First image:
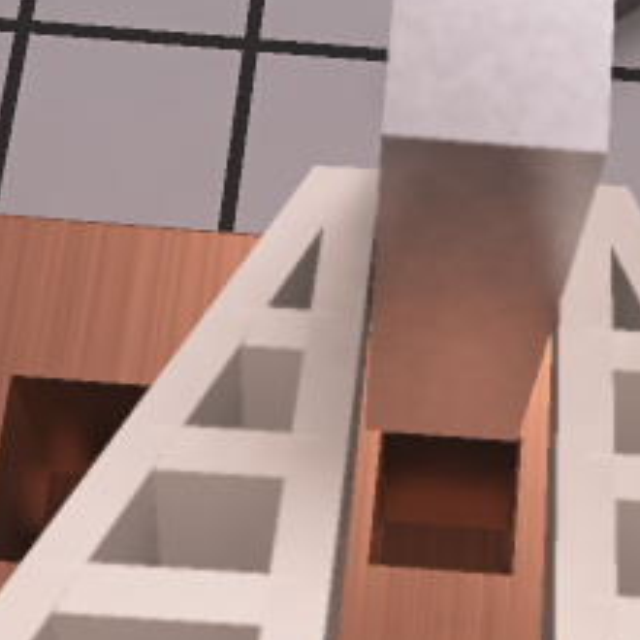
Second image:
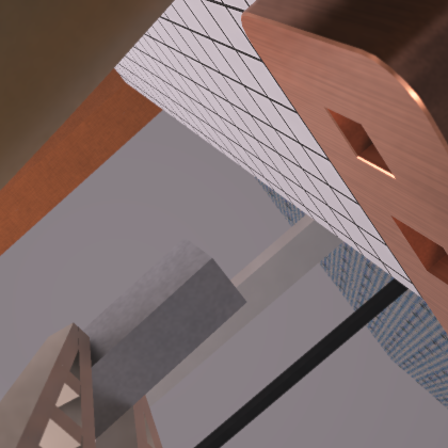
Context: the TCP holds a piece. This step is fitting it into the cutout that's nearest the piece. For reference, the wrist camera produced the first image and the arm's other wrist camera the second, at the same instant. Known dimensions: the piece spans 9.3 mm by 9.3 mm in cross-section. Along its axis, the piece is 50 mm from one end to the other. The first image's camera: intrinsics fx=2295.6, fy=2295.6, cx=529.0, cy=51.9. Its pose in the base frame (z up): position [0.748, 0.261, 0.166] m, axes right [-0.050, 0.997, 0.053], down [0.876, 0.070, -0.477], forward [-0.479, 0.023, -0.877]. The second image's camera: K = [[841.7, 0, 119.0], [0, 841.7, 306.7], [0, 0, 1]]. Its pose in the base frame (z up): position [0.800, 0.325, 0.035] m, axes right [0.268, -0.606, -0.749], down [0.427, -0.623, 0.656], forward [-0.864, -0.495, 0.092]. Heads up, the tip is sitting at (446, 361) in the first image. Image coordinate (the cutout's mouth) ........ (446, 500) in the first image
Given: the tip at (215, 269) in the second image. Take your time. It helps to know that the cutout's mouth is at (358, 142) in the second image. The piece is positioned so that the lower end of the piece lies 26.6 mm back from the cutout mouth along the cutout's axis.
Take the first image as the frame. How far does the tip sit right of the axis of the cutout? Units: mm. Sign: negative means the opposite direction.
-1
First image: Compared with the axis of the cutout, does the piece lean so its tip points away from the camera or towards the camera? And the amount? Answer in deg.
Away, 5 degrees
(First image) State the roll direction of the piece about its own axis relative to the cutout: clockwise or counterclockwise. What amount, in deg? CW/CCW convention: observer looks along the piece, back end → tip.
Counterclockwise, 1 degree
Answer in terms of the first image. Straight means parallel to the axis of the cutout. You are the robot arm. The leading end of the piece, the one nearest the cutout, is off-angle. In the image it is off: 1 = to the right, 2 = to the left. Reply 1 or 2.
2
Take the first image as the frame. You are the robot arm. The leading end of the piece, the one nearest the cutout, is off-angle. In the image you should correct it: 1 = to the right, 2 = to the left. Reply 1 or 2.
1
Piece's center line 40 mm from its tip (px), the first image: (486, 125)
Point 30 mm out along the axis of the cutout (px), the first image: (456, 348)
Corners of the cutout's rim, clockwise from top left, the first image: (384, 429), (518, 439), (509, 572), (371, 562)
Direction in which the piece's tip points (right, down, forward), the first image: [-0.08, 0.39, 0.92]
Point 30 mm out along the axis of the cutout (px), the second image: (196, 283)
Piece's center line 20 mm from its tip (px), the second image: (112, 362)
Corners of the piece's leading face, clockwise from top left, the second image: (184, 237), (212, 257), (247, 302), (218, 279)
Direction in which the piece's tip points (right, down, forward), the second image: [0.74, -0.67, 0.00]
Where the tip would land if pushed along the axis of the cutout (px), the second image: (359, 144)
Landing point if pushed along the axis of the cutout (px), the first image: (438, 494)
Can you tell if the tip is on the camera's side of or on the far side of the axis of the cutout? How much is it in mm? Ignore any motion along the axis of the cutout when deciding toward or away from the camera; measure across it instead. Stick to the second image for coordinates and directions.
Far side, 1 mm
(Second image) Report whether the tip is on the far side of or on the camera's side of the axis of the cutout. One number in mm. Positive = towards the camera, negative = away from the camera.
-1
